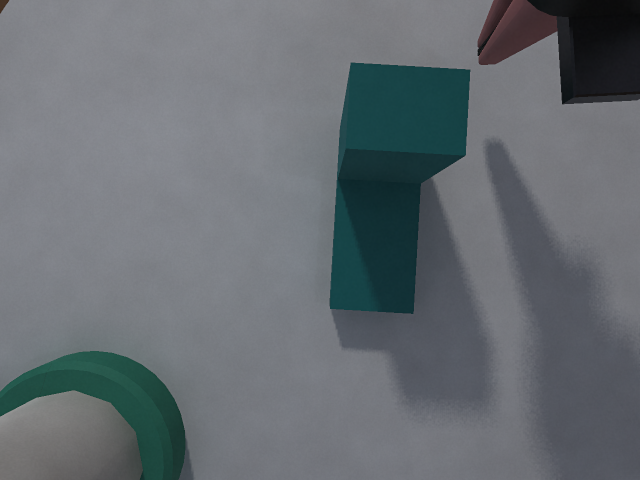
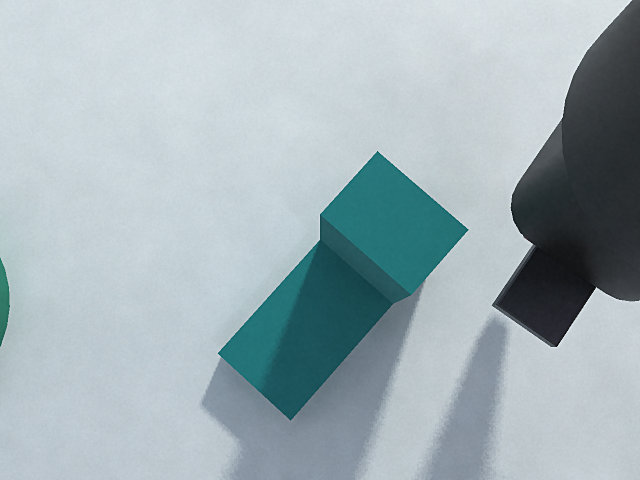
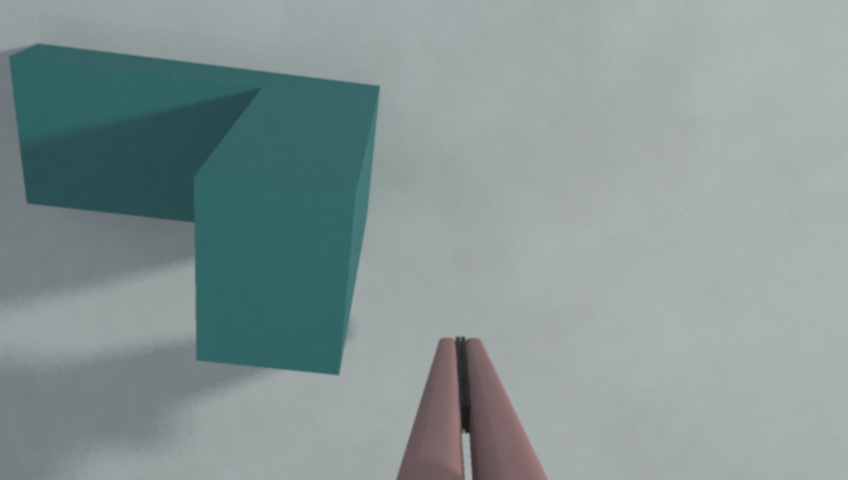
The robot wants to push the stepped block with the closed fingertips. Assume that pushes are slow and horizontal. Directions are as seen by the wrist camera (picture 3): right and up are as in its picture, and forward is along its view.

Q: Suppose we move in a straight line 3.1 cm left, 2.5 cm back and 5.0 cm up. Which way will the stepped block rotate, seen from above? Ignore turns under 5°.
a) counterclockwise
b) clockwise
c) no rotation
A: a
